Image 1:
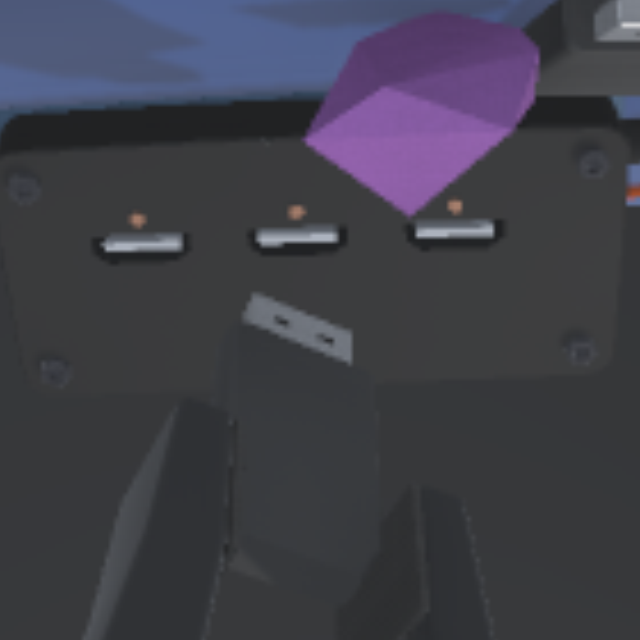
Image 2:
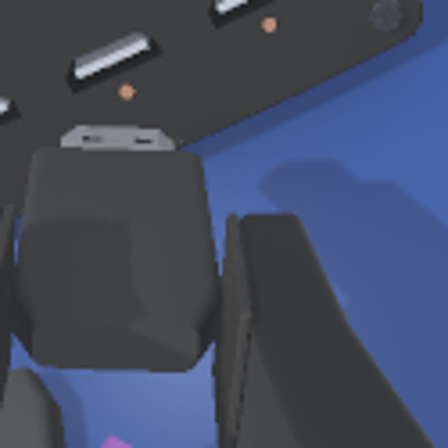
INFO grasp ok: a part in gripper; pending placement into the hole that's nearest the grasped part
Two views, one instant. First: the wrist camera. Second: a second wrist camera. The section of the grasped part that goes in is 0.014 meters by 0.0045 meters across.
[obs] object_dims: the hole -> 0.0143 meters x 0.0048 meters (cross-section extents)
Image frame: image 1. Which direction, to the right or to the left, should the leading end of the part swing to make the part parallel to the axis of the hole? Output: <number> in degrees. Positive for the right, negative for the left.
-1
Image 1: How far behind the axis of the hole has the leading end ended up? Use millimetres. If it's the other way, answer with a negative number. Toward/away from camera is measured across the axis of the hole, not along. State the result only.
-3
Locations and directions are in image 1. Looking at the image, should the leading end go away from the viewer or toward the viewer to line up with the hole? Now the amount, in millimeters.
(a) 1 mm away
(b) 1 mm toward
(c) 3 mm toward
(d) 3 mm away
d
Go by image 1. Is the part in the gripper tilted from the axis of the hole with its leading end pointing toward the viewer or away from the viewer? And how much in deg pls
away, 2 degrees
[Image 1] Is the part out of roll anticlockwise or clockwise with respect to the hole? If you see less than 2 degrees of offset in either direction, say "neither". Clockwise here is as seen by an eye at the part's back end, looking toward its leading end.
clockwise
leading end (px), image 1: [296, 324]
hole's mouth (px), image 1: [298, 241]
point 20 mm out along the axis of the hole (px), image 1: [298, 322]
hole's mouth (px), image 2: [111, 61]
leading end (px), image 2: [116, 142]
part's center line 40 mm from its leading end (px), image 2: [115, 309]
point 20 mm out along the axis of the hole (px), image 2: [106, 112]
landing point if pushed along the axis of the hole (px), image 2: [120, 77]
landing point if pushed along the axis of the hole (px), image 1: [295, 225]
